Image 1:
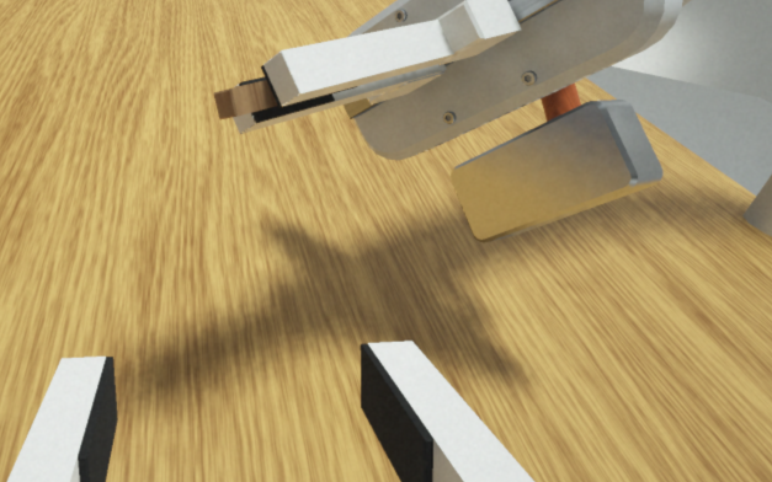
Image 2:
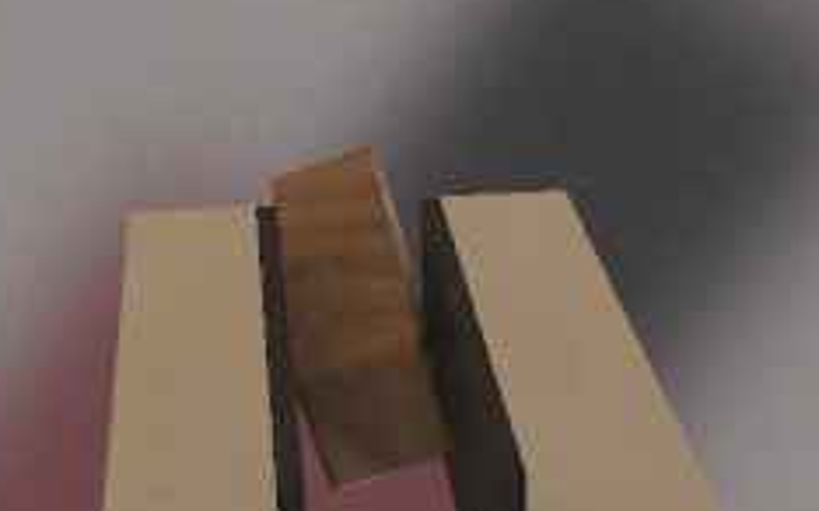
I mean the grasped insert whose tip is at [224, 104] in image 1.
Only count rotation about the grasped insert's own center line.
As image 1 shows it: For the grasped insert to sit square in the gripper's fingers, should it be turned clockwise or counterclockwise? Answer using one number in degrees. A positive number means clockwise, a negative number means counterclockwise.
-16
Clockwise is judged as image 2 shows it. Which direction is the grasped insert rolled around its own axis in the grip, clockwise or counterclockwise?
counterclockwise
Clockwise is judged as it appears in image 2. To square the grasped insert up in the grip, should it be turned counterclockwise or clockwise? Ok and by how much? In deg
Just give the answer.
16° clockwise
